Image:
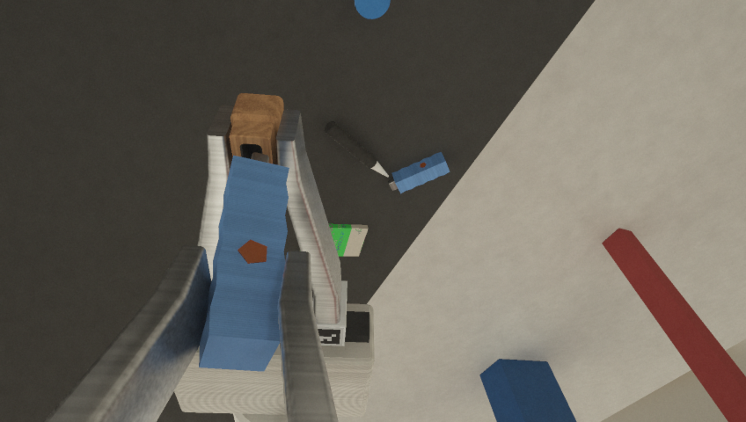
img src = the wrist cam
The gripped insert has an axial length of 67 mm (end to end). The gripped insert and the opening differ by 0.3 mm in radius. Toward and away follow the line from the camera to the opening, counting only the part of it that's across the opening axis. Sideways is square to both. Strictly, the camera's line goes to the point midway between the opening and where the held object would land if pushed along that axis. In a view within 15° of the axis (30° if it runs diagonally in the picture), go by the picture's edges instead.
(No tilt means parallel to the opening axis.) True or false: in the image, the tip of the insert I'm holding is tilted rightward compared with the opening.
False

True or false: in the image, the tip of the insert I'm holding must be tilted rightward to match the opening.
True

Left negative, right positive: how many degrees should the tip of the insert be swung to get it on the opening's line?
5.3°

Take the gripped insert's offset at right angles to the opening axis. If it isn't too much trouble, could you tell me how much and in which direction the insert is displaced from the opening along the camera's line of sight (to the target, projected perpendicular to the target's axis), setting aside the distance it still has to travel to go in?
1.4 mm toward the camera

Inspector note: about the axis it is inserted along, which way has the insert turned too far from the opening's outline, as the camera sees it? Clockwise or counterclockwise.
clockwise

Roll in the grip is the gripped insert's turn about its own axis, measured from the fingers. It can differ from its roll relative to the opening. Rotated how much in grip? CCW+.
-17.3°

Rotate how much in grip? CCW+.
+17.3°

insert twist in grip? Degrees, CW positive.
+17.3°

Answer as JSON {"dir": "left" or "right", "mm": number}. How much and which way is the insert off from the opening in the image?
{"dir": "right", "mm": 1.9}

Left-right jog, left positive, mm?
1.9 mm
